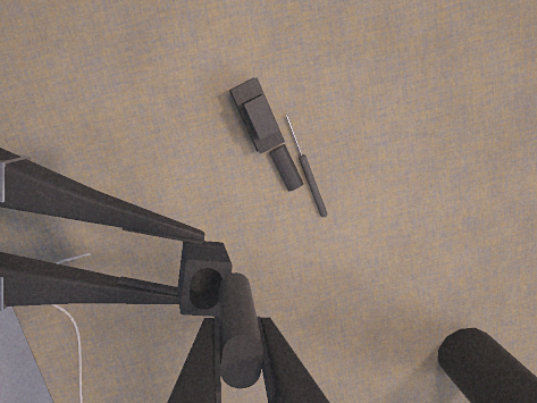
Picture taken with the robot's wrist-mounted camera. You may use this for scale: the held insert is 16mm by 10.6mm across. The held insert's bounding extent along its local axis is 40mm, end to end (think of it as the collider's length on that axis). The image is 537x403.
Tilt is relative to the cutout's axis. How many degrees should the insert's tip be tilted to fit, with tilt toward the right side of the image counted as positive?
-6.1°
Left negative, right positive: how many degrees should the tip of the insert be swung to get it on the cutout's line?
-6.1°
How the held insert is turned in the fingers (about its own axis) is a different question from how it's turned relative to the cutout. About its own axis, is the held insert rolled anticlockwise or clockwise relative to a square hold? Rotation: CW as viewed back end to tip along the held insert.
Clockwise
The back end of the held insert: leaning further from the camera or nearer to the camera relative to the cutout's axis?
Nearer
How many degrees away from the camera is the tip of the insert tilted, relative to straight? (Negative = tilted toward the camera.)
3.1°
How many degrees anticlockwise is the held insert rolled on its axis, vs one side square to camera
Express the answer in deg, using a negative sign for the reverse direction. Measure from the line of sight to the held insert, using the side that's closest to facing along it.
-12.1
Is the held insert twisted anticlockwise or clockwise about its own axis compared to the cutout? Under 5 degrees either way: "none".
none
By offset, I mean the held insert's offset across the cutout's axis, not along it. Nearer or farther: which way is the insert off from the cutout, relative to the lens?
Nearer
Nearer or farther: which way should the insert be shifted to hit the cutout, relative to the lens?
Farther
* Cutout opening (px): [205, 289]
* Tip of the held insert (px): [234, 293]
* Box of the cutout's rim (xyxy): [189, 268, 222, 309]
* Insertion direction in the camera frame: [-0.12, -0.28, 0.95]
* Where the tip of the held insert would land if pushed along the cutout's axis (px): [227, 274]
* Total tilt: 6.9 degrees
